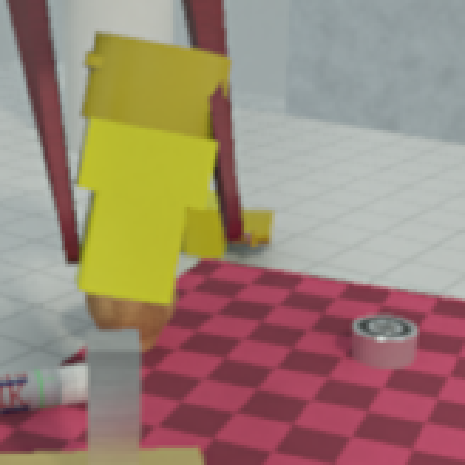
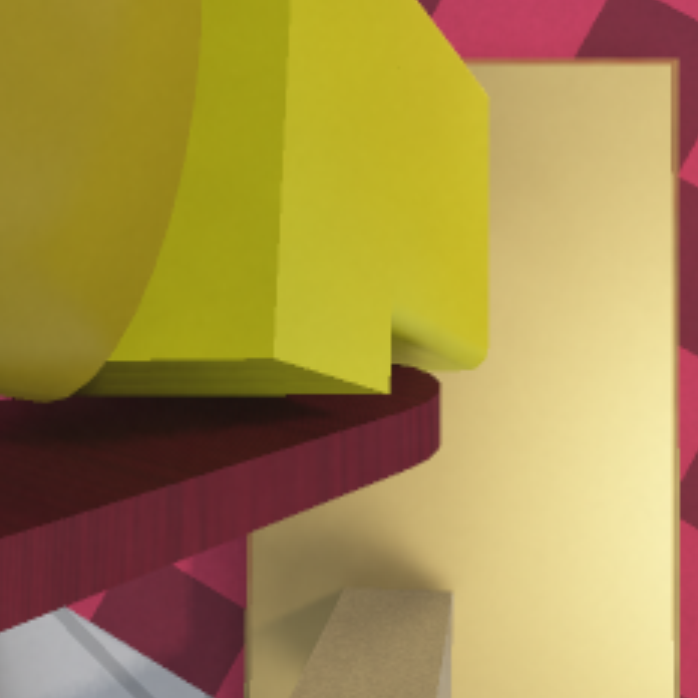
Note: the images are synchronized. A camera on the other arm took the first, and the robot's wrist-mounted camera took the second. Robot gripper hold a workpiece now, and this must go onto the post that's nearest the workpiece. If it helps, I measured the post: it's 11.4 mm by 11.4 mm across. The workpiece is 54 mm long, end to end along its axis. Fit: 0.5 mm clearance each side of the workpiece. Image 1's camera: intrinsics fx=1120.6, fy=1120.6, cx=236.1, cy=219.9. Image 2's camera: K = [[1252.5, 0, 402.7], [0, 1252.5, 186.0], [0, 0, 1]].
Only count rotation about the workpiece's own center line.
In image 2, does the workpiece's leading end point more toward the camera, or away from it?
Away
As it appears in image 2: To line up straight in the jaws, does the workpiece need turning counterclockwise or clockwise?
Clockwise
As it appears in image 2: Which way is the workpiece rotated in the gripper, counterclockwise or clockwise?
Counterclockwise
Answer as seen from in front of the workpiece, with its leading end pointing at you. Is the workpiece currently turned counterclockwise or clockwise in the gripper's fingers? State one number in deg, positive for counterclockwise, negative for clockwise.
-4
